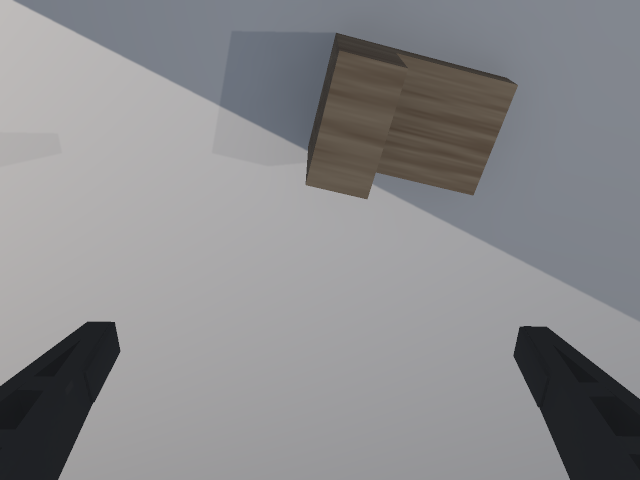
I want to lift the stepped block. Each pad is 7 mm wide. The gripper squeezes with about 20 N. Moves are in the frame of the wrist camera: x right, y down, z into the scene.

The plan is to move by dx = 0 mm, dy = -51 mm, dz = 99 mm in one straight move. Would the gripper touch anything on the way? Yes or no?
No

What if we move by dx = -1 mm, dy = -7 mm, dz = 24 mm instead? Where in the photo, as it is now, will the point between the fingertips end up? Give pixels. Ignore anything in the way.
(312, 292)

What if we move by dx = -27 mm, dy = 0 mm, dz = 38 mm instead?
(218, 312)

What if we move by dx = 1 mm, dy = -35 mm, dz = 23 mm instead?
(323, 178)

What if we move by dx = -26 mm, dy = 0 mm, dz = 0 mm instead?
(187, 338)

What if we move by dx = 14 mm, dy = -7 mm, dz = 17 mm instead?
(380, 296)

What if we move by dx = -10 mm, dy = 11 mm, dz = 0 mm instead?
(269, 394)
